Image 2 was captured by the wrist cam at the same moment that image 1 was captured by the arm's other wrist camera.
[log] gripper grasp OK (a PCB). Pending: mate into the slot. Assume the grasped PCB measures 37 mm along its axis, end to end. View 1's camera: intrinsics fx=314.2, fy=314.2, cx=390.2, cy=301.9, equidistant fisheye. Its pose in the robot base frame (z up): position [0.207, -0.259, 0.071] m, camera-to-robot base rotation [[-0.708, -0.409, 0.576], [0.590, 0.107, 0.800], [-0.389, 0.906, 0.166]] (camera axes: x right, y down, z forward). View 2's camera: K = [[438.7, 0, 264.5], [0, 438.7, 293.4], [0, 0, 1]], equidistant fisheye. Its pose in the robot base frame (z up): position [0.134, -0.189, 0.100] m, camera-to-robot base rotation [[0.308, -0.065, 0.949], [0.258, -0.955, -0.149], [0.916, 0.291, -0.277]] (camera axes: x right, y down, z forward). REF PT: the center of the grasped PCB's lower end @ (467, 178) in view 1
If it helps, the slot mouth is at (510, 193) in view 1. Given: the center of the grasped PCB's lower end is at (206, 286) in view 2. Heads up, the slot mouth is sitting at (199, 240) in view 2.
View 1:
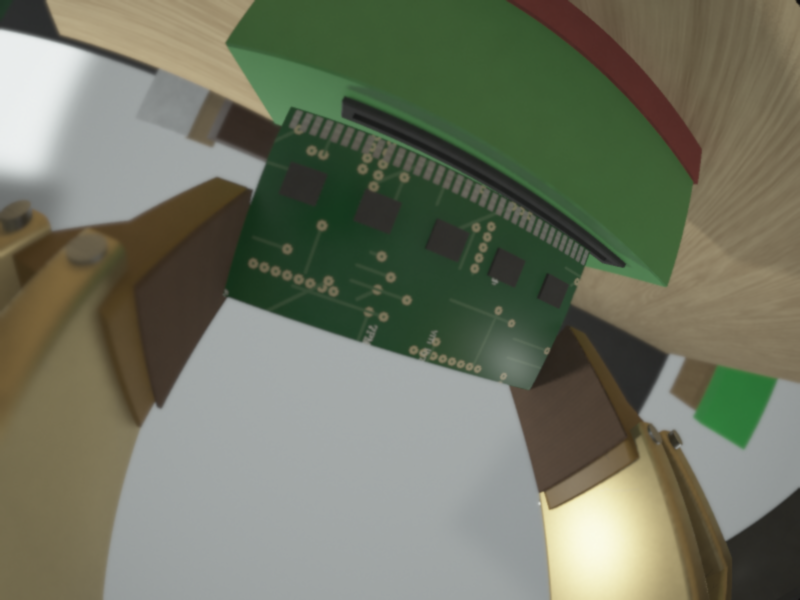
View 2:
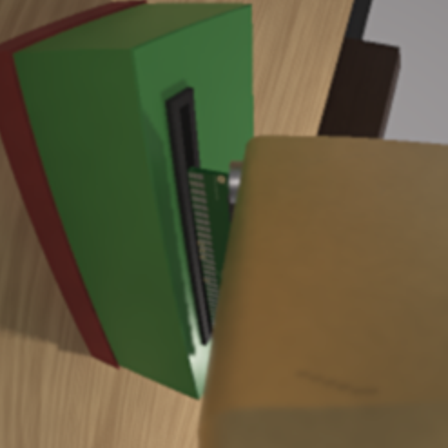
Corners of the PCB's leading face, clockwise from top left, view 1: (298, 108), (587, 248), (582, 247), (299, 110)
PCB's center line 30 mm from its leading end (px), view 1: (410, 321)
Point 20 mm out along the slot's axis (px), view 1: (475, 277)
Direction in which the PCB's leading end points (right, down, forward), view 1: [0.36, -0.92, -0.17]
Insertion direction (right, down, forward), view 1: [0.39, -0.91, -0.17]
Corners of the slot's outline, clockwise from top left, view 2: (179, 108), (188, 102), (214, 327), (209, 335)
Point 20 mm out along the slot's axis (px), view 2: (272, 261)
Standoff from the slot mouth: 3.0 mm
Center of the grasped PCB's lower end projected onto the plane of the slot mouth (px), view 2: (196, 283)
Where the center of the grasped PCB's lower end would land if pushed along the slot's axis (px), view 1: (472, 164)

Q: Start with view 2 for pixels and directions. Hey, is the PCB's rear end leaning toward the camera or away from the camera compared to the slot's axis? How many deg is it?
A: Toward, 1 deg

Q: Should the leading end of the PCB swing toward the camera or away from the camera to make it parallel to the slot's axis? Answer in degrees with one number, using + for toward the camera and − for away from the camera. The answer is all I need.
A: 1

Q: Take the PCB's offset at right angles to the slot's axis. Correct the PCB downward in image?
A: No

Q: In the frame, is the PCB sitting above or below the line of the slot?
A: Below

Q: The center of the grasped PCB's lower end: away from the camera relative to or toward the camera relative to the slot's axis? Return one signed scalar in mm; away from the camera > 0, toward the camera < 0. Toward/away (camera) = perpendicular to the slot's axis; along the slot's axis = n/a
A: 6.0

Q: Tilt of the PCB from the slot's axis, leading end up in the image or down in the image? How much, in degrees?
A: Down, 1 deg

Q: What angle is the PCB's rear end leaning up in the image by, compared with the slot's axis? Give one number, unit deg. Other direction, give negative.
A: 1

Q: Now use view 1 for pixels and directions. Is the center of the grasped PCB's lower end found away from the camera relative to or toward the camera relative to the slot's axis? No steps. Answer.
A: Toward
